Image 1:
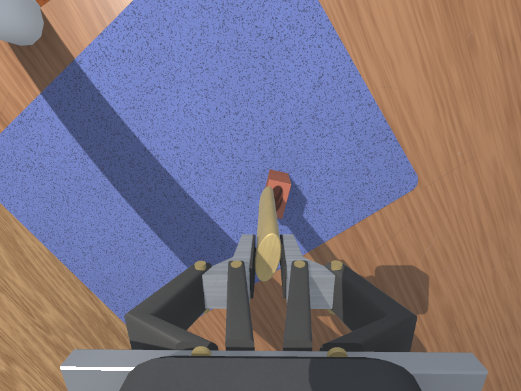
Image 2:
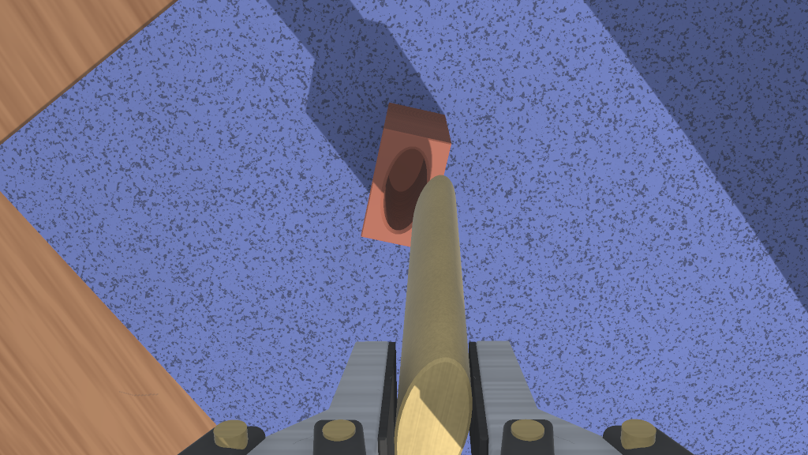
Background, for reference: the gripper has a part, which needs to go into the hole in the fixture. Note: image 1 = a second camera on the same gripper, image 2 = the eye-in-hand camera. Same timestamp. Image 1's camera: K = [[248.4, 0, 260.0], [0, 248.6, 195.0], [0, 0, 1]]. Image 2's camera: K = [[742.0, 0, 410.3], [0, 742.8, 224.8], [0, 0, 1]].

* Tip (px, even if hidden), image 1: (266, 200)
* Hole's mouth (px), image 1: (275, 199)
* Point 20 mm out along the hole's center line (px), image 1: (276, 206)
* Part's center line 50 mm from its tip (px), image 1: (266, 219)
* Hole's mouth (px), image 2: (405, 191)
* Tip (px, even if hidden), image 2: (433, 216)
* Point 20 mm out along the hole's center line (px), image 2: (404, 209)
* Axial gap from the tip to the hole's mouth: 14.8 mm
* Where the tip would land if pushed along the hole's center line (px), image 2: (432, 202)
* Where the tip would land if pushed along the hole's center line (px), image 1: (266, 195)
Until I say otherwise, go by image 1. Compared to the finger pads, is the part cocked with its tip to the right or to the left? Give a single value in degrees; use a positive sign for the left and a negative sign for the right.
0
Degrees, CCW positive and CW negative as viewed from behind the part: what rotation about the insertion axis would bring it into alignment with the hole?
-2°
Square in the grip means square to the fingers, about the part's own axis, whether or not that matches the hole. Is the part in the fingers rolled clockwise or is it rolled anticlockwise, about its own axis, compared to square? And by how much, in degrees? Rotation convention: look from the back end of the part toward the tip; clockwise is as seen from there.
Clockwise, 12°
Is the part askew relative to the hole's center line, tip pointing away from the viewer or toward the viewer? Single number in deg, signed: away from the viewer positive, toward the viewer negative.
2
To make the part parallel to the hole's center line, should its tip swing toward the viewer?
Yes
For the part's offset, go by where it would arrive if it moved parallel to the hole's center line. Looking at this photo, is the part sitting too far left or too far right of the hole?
It's sitting too far left.
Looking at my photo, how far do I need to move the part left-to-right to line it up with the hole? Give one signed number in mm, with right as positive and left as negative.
+8.8 mm
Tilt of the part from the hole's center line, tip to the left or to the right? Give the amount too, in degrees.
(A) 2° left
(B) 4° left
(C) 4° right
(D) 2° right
A
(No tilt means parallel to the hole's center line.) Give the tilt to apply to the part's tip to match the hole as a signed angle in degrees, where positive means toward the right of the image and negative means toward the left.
+2°
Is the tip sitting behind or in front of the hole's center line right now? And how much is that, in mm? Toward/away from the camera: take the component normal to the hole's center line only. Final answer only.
In front, 4.0 mm
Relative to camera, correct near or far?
Far
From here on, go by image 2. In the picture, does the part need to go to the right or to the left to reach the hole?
It needs to go to the left.
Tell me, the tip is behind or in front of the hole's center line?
Behind
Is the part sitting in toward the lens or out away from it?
out
